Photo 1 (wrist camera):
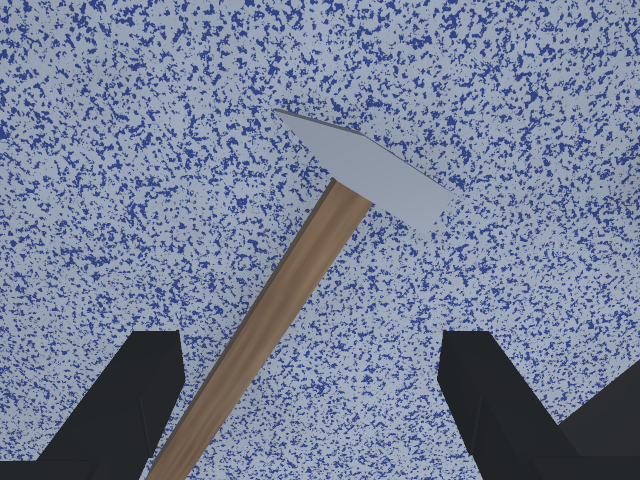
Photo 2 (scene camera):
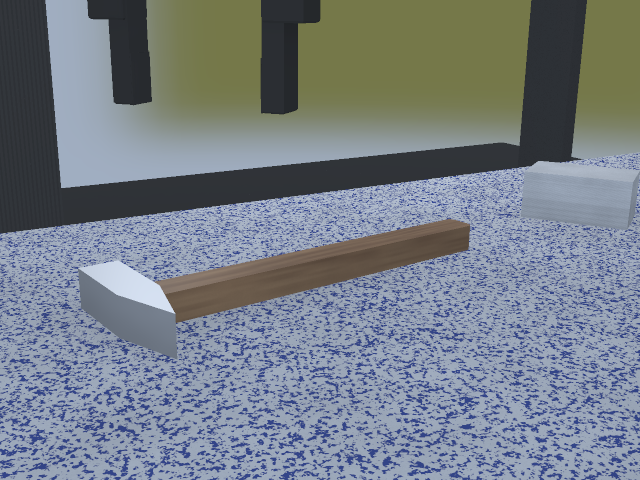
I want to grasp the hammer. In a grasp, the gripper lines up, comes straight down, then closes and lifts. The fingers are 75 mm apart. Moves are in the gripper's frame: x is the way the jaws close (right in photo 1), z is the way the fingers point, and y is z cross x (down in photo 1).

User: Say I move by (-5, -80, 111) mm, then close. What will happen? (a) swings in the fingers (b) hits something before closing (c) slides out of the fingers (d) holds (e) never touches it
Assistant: e

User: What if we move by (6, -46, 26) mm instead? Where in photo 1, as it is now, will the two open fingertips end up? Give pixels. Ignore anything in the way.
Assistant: (210, 180) and (449, 181)

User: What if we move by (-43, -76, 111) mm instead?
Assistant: (145, 80) and (302, 81)

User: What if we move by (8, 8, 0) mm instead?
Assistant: (214, 377) and (465, 376)

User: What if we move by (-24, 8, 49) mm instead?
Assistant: (161, 298) and (344, 298)
